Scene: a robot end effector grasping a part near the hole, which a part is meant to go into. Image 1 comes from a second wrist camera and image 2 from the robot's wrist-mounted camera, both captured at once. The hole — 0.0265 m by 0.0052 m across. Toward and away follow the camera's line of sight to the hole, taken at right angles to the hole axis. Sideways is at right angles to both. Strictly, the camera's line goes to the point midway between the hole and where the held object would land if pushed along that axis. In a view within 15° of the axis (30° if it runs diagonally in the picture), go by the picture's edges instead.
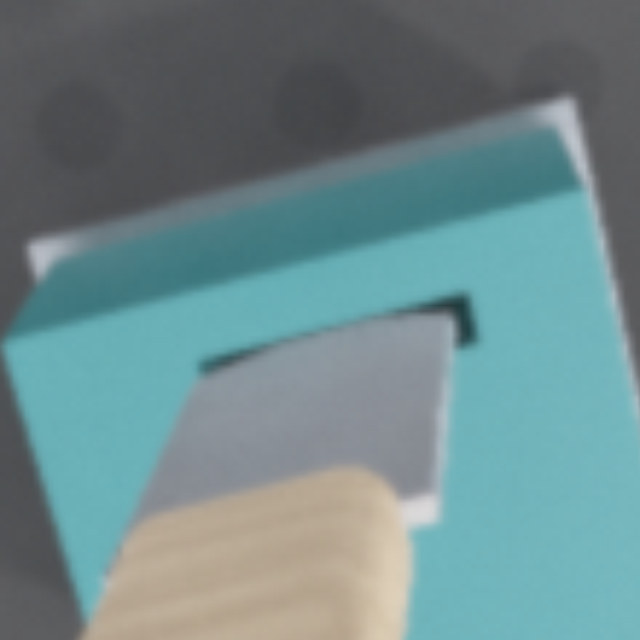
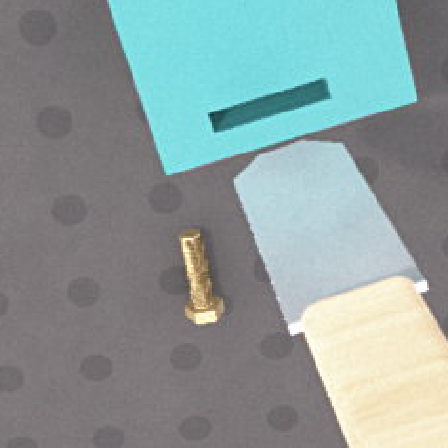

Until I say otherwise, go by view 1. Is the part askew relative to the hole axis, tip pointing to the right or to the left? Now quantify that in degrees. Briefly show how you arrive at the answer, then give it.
Tip at [329, 335]
50 mm back along its center line: [284, 495]
If it were straight, that would be at [318, 487]
The difference has a component of 34.5 px to the left
At about 14.0 px/mm, that's 34.5 / 14.0 = 2.5 mm
Its tail end leans asin(2.5 / 50) = 3° that way, so its tip points to the right
Answer: right, 3°

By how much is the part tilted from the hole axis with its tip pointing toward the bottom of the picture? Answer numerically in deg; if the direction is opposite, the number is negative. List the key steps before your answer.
Tip at [329, 335]
50 mm back along its center line: [284, 495]
If it were straight, that would be at [318, 487]
The difference has a component of 9.4 px toward the bottom of the picture
At about 13.5 px/mm, that's 9.4 / 13.5 = 0.7 mm
Its tail end leans asin(0.7 / 50) = 1° that way, so its tip points toward the top of the picture
Answer: -1

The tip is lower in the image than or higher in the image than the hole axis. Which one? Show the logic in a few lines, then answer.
Tip at [329, 335], hole at [338, 352]
Gap along the axis ≈ 13.0 mm
Pushed straight in, it lands at [331, 306]
Its miss has a component of 46.2 px toward the top of the picture
Scale that way ≈ 10.45 px/mm
Offset = 46.2 / 10.45 = 4.4 mm
Answer: higher
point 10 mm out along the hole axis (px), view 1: [336, 376]
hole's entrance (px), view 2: [269, 105]
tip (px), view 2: [281, 149]
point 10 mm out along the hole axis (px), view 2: [276, 124]
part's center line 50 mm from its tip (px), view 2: [338, 268]
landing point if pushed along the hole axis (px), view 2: [272, 124]

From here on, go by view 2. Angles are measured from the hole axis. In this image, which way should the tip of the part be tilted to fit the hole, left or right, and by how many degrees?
Right, 3 degrees

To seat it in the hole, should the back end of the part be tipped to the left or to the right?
left
